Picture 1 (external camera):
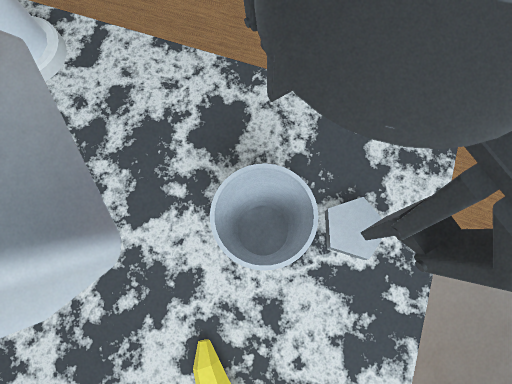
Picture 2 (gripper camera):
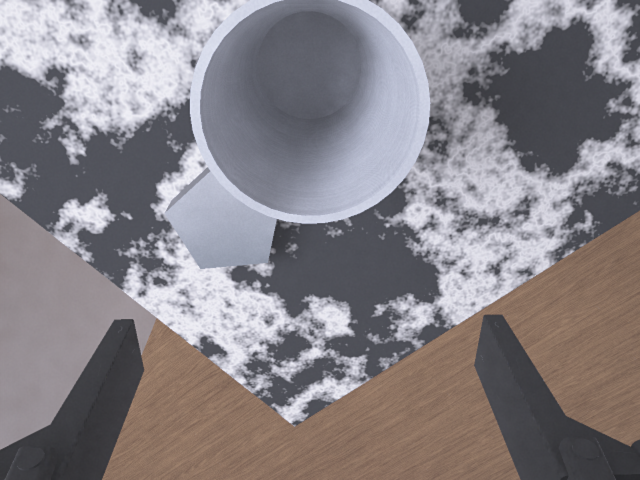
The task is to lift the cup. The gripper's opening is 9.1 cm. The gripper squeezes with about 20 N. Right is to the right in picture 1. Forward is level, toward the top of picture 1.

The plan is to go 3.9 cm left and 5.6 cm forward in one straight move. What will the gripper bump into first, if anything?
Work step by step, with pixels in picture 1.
Path of the gripper's tip: [326, 156] to [257, 71]
Height above the table: 17.0 cm to 17.0 cm
Nothing is in the way.
Answer: Nothing
